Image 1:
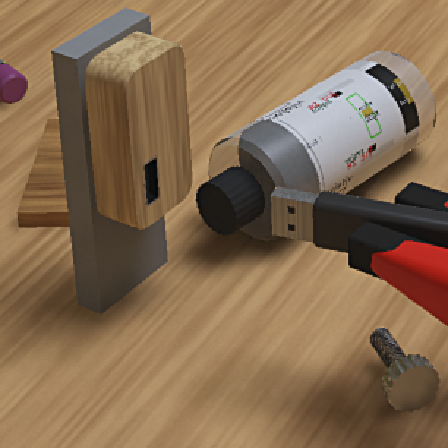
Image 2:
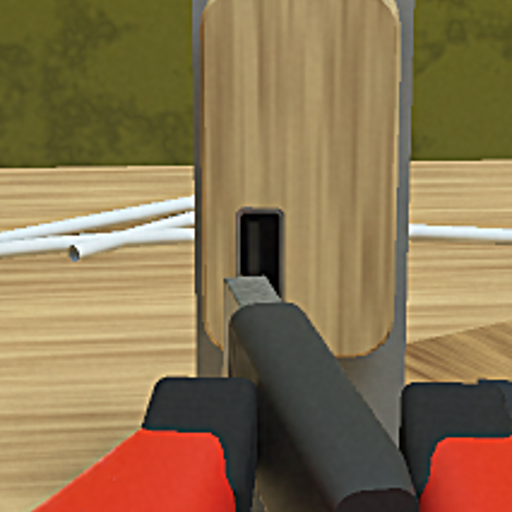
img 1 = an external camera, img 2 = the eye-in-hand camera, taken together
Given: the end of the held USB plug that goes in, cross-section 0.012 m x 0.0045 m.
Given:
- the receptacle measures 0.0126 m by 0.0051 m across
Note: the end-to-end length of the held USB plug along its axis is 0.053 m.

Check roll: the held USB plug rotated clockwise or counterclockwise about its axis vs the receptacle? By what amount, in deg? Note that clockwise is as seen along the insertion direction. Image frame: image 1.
1 degree clockwise
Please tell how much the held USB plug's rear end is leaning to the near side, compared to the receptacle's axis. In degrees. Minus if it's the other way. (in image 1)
-11
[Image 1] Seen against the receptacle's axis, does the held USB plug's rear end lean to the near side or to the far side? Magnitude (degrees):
11 degrees to the far side
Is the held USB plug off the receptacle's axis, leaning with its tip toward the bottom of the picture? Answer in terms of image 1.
yes
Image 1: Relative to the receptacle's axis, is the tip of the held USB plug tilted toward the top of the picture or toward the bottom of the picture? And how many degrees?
9 degrees down
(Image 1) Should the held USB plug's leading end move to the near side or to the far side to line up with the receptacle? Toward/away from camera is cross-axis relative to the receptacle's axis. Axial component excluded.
far side
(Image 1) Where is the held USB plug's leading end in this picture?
[273, 210]
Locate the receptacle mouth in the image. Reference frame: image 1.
[151, 181]
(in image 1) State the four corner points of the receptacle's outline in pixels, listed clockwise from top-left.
[144, 165], [156, 157], [159, 196], [147, 205]
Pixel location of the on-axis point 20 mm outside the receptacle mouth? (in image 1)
[210, 202]
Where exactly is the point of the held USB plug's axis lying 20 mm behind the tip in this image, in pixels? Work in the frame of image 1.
[347, 224]
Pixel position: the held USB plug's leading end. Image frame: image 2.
[244, 330]
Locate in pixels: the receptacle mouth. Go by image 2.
[260, 259]
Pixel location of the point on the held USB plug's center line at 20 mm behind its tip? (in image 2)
[283, 400]
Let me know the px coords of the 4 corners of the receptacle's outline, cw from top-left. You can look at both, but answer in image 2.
[240, 212], [279, 213], [279, 304], [241, 304]
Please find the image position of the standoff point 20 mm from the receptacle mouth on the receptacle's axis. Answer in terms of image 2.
[251, 307]
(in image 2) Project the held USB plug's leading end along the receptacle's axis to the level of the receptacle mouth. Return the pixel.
[263, 227]
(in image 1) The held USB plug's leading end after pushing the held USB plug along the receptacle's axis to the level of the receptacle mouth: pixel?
[151, 166]
